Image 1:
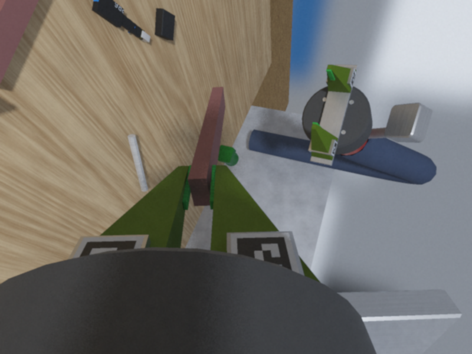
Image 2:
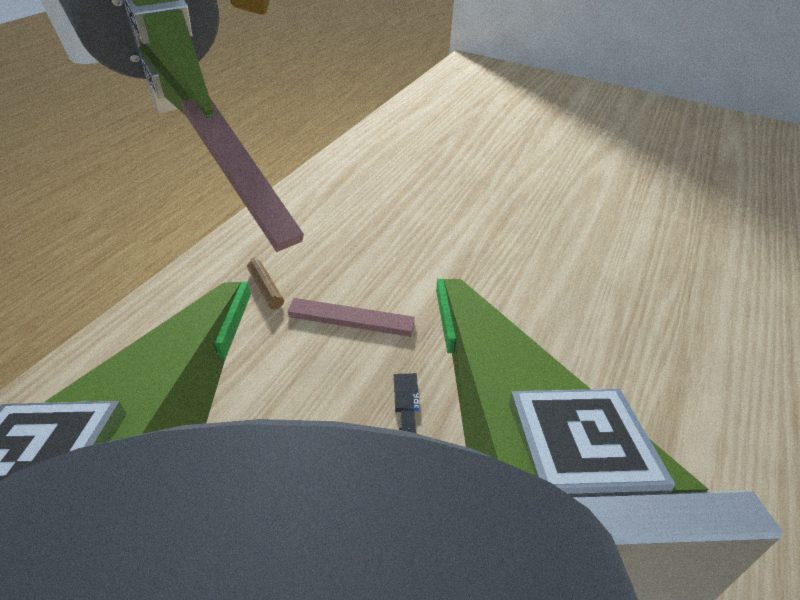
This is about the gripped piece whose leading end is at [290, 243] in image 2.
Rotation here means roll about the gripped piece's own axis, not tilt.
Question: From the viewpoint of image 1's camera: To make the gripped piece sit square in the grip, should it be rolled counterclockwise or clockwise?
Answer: clockwise
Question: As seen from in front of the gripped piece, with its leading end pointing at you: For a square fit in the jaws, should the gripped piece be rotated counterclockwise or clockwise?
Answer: counterclockwise
